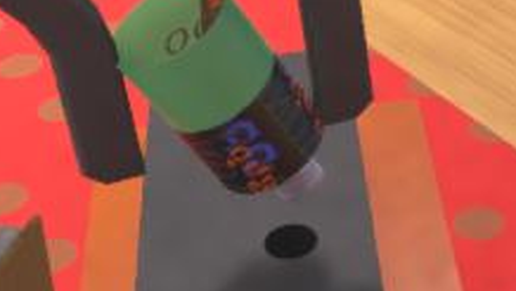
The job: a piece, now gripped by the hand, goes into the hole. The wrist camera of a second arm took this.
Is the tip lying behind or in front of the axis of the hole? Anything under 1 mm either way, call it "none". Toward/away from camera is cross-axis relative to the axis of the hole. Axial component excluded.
none
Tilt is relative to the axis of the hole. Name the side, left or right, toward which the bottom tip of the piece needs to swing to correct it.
left
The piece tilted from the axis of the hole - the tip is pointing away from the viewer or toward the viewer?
away
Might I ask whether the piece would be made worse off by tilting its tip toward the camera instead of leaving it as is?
No
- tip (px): (303, 184)
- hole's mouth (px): (290, 241)
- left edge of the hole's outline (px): (263, 245)
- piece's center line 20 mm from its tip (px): (225, 90)
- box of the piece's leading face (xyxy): [282, 165, 324, 203]
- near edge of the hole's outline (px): (293, 258)
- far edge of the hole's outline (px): (288, 224)
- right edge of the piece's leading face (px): (324, 173)
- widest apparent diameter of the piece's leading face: 49 px
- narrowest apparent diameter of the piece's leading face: 30 px
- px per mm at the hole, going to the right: 7.1
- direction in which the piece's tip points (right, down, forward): [0.39, 0.63, 0.67]
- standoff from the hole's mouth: 9.6 mm
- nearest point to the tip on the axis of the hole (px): (283, 188)
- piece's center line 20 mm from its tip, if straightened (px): (288, 63)
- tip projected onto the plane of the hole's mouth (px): (309, 236)
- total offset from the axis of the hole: 2.7 mm
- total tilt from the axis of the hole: 25°
